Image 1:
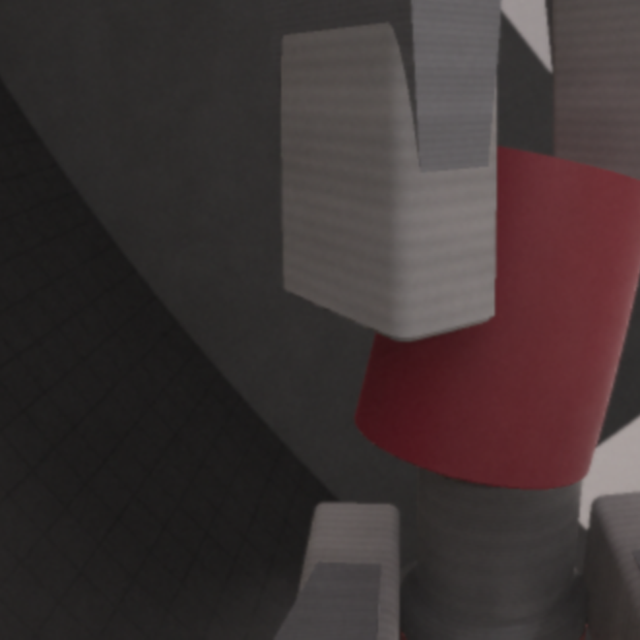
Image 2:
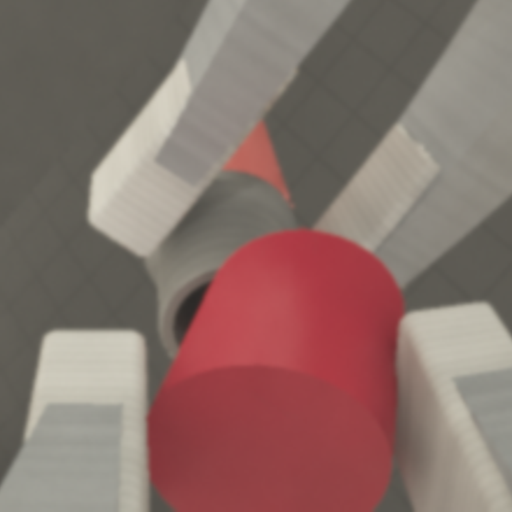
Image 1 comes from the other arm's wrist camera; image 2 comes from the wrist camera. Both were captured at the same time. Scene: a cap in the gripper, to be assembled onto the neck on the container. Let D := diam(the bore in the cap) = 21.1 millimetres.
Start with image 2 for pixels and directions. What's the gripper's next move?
Swing the cap's tail end 16 deg to the right and 4 deg away from the viewer, pivoting on its leading end. Shift the cap 9 mm to the left and 2 mm away from the viewer. Then slide it straight on.

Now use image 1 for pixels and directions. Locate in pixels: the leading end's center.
(471, 445)

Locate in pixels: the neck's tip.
(501, 445)

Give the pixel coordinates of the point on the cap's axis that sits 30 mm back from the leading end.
(538, 167)

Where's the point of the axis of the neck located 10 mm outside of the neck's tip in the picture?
(504, 368)

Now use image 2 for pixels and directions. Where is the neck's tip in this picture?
(233, 325)

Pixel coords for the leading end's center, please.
(305, 313)

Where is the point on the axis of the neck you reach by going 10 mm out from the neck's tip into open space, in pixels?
(240, 368)

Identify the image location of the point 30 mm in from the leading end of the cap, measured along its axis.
(263, 462)

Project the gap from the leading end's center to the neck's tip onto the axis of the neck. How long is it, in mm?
5 mm

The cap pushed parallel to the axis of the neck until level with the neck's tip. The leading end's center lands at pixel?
(300, 295)

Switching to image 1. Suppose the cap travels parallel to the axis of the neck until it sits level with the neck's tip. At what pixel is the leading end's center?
(470, 482)
